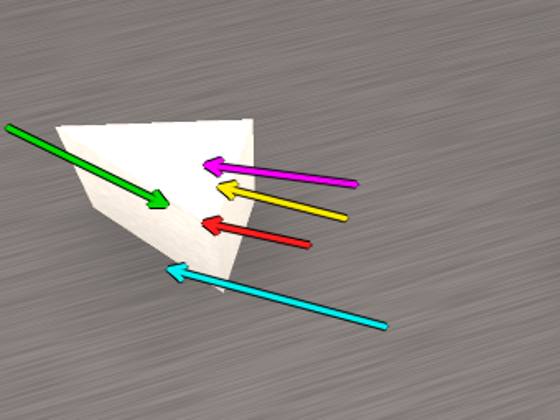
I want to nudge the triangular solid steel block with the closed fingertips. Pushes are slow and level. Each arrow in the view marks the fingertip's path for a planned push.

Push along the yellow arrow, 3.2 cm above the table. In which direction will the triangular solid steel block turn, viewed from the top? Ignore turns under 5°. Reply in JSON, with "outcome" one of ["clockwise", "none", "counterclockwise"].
{"outcome": "none"}
